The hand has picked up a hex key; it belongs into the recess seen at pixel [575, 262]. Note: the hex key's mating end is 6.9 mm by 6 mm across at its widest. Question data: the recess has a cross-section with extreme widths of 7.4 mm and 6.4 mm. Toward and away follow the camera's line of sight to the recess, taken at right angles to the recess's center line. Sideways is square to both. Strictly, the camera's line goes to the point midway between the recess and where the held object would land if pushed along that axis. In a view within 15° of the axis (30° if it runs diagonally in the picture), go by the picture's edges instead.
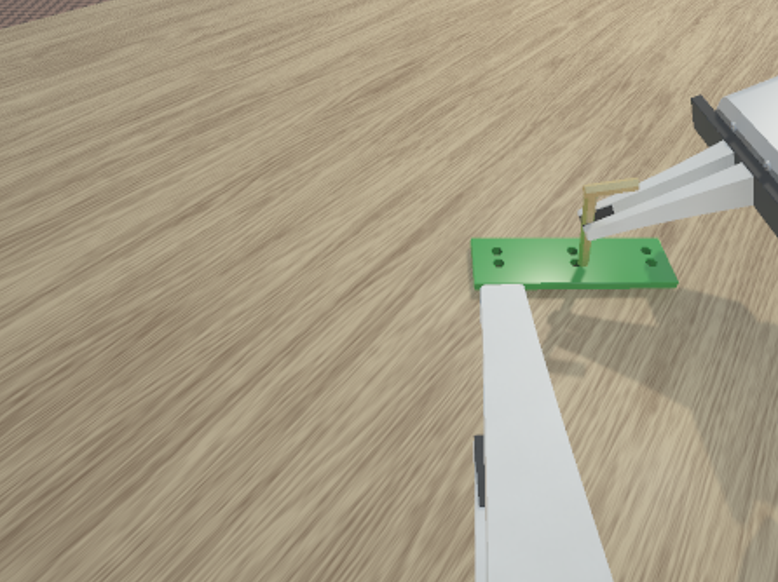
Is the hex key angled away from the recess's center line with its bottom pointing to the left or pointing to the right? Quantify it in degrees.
7° right
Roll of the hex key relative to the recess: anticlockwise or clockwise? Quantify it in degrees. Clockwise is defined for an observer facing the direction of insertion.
Hard to tell from this view: probably between 46° clockwise and 6° anticlockwise. A closer look or another angle would help.
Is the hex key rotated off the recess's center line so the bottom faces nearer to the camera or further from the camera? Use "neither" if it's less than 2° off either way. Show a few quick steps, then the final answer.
If it were straight, the hex key would be seen about 45° from end-on
It's seen about 34° from end-on
Its back end leans 45 - 34 = 11° nearer to the camera, so its bottom points further from the camera
Answer: further
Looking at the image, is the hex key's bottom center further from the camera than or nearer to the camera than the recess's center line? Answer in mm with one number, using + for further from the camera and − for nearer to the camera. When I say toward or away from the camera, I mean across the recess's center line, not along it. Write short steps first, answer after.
Bottom at (583, 263), recess at (575, 262)
Gap along the axis ≈ 3.5 mm
Pushed straight in, it lands at (581, 266)
Its miss has a component of 2.2 px nearer to the camera
Scale that way ≈ 1.14 px/mm
Offset = 2.2 / 1.14 = 1.9 mm
Answer: -1.9
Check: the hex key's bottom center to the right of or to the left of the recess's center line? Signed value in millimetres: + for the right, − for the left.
4.4
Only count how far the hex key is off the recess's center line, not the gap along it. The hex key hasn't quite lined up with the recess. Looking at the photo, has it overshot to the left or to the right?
It has overshot to the right.
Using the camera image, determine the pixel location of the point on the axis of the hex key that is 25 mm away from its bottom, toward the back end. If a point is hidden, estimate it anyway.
(585, 238)
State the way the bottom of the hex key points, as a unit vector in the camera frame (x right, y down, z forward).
[0.15, 0.58, 0.80]
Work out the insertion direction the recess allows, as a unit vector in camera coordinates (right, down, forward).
[-0.05, 0.68, 0.73]
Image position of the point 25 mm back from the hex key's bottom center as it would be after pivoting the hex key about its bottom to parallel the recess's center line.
(593, 234)
